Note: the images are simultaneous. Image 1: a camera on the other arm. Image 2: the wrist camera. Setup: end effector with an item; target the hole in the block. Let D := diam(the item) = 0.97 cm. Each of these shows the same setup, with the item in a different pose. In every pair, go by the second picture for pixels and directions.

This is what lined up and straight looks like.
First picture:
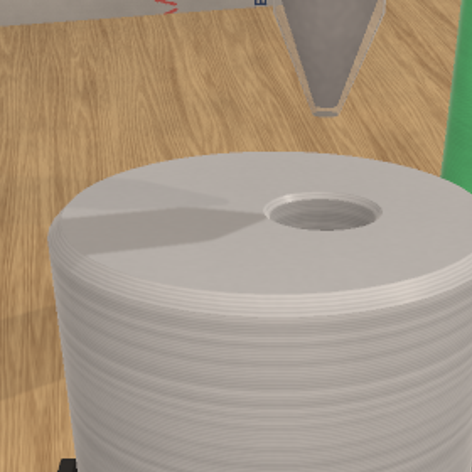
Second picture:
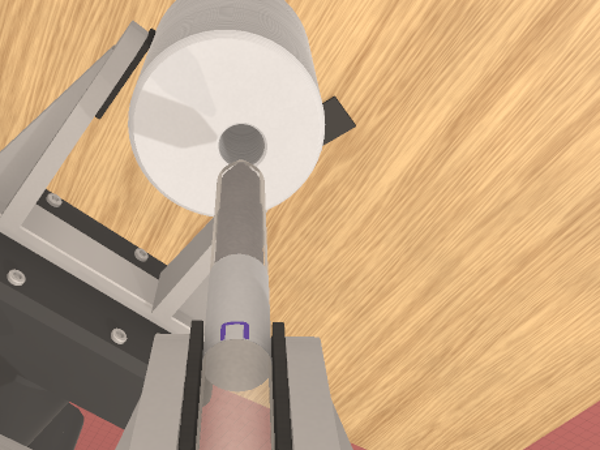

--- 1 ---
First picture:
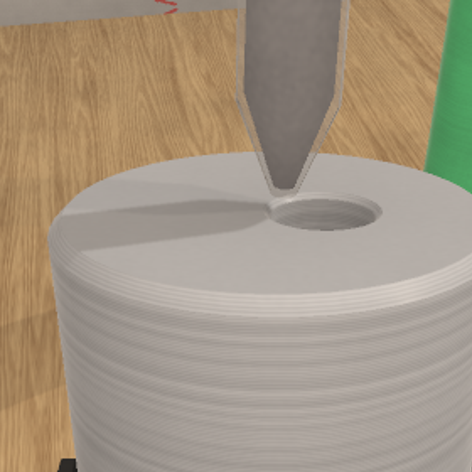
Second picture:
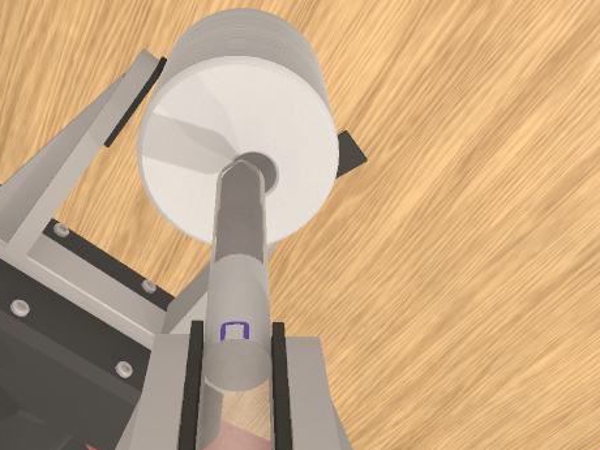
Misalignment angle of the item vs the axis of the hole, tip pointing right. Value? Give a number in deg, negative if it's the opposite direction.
-1

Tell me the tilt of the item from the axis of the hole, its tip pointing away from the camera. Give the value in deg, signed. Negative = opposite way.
-3

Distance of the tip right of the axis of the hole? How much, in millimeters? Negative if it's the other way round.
-2.6

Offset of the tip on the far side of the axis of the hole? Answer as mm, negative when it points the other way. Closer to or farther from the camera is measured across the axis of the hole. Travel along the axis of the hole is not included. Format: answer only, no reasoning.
-2.9

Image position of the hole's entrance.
(252,175)

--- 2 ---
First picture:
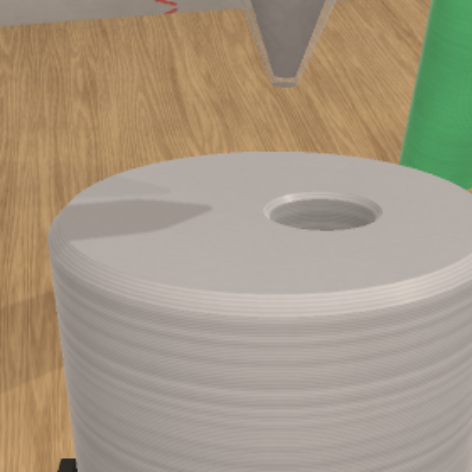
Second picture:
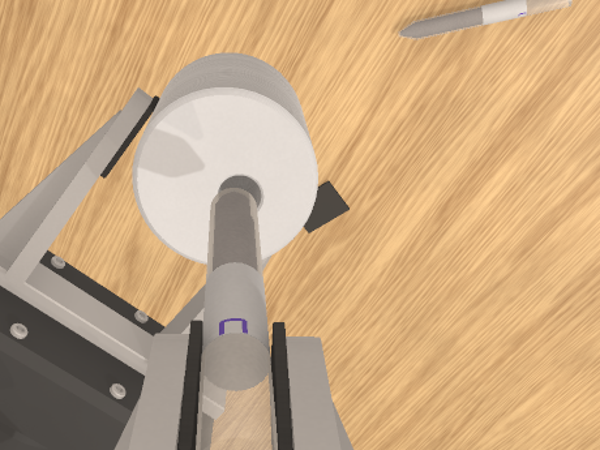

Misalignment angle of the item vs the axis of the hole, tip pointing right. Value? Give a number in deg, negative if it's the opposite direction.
-1

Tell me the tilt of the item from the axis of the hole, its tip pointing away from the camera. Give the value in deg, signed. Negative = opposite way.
-1

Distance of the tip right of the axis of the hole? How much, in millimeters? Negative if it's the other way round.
-1.3

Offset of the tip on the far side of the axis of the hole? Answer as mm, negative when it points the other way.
-4.6

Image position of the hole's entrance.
(239,197)
